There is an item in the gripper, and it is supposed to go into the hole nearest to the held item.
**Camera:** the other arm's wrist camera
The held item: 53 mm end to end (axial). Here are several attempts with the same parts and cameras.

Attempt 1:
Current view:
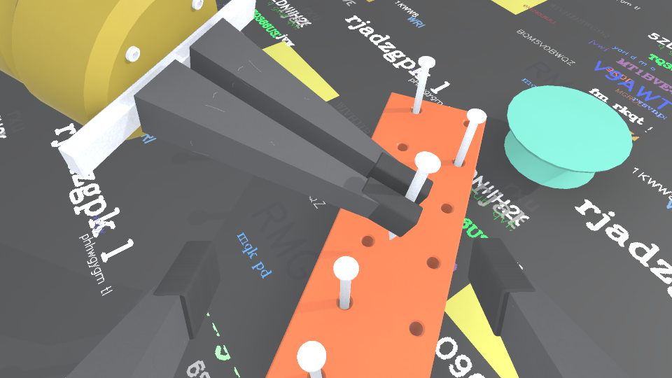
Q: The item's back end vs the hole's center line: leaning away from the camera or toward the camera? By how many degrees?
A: Away, 4°
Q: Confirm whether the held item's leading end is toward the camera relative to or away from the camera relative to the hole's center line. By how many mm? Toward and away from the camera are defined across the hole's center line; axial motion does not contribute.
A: Toward, 2 mm
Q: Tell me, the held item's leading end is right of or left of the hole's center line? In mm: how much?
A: Right, 10 mm
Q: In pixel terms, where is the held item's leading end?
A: (389, 239)
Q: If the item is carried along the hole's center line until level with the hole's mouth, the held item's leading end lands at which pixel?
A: (388, 248)

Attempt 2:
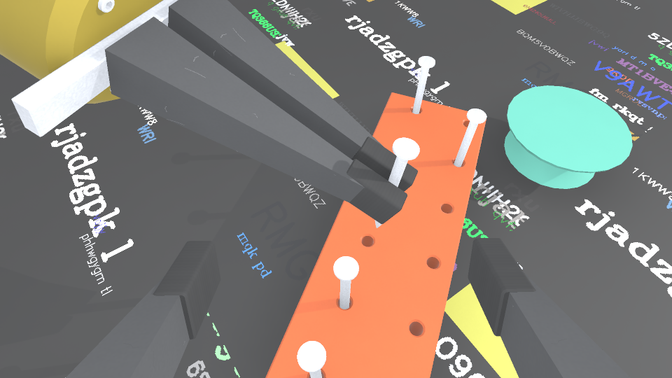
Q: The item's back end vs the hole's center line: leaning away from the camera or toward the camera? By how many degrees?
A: Away, 1°
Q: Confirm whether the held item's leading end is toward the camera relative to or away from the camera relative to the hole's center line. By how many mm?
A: Toward, 1 mm
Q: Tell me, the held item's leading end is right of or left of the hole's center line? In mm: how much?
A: Right, 3 mm
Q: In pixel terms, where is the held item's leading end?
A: (376, 227)
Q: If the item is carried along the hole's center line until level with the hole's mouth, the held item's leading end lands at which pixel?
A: (374, 243)

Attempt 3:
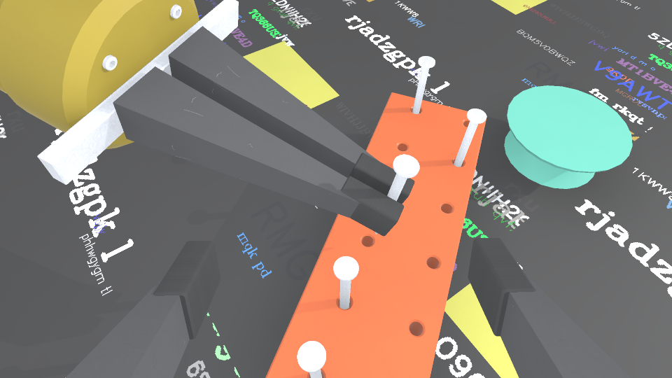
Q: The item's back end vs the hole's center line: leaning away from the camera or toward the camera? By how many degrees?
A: Toward, 2°
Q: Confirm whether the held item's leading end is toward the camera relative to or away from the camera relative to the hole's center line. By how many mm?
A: Toward, 1 mm
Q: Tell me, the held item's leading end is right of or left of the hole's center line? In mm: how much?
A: Right, 3 mm
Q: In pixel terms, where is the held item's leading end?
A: (376, 233)
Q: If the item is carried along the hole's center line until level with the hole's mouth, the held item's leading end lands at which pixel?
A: (374, 243)

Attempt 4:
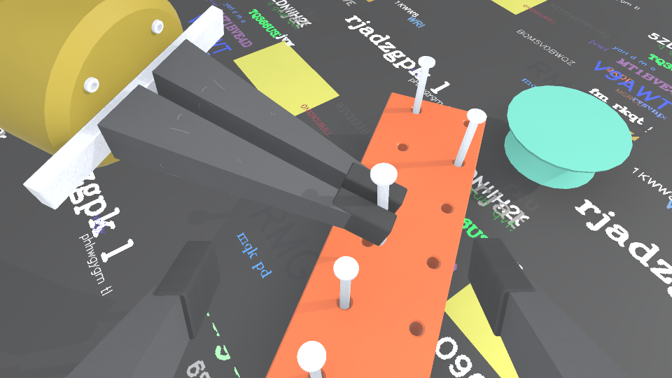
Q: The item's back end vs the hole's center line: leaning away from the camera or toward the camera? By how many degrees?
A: Toward, 1°
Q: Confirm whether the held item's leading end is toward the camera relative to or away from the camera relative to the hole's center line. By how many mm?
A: Toward, 5 mm
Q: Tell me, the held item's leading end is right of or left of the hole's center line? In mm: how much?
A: Right, 6 mm
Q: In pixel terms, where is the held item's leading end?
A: (381, 245)
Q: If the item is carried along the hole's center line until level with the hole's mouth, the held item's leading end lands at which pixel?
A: (379, 253)

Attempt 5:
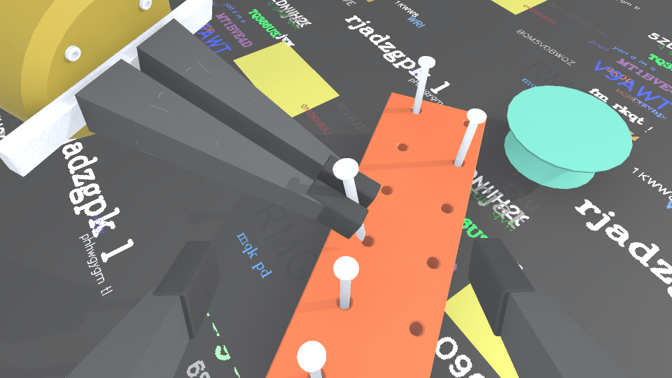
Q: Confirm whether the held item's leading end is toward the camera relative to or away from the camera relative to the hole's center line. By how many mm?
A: Toward, 3 mm
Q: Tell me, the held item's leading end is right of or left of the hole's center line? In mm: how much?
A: Left, 2 mm
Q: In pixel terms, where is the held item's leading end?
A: (362, 240)
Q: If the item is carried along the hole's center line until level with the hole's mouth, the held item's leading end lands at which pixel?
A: (361, 245)

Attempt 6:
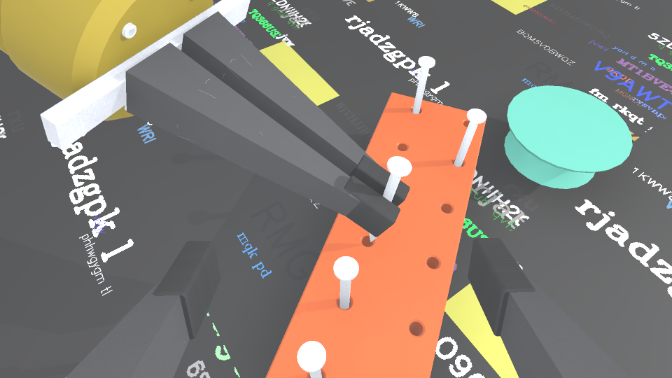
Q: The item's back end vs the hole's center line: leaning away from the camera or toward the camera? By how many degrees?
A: Away, 5°
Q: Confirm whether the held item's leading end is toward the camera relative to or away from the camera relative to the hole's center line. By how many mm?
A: Toward, 1 mm
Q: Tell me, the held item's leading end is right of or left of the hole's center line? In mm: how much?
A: Right, 2 mm
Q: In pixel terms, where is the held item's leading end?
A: (371, 241)
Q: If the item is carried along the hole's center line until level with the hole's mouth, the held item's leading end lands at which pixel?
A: (370, 243)

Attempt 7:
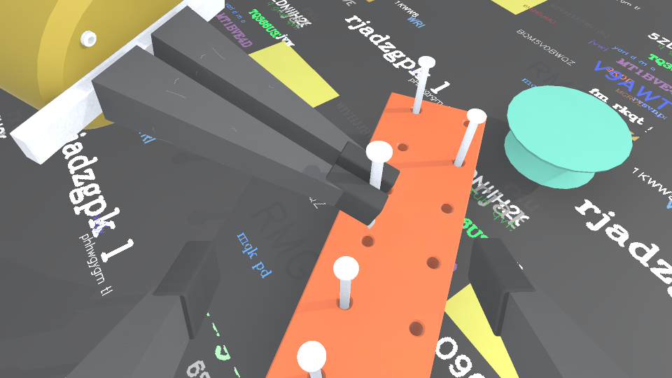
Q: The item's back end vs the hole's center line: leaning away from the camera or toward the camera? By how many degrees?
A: 0°
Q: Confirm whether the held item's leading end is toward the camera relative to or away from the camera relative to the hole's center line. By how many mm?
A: 0 mm
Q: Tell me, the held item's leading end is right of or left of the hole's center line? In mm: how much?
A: 0 mm
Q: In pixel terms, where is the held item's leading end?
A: (369, 228)
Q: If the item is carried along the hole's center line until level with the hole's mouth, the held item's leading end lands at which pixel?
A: (367, 240)

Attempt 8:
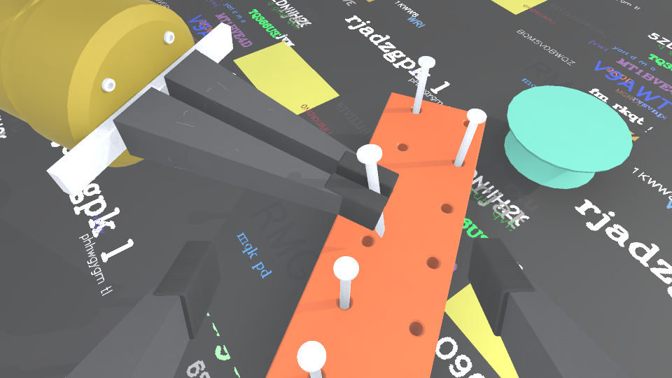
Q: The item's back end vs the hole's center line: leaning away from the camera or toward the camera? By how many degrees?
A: Away, 4°
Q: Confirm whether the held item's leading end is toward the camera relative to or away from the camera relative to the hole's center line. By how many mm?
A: Toward, 1 mm
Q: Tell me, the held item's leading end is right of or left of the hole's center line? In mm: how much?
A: Right, 6 mm
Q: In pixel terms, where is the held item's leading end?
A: (381, 237)
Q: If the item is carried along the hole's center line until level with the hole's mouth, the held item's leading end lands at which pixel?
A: (379, 244)
